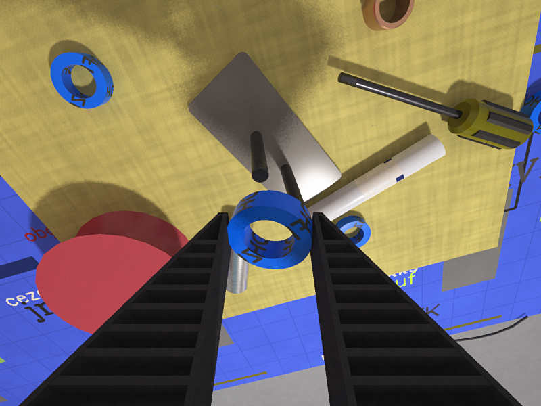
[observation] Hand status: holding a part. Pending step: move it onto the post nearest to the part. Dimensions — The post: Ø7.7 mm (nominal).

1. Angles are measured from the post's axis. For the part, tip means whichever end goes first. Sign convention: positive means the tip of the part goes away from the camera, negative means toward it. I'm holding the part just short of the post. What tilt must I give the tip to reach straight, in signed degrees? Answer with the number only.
5.5
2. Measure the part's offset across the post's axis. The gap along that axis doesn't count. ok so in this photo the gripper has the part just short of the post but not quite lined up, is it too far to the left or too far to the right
too far to the right
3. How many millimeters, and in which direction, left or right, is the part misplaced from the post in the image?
2.4 mm, right
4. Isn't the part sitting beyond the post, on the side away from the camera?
Yes
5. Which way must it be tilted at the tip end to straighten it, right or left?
left
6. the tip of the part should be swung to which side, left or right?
left
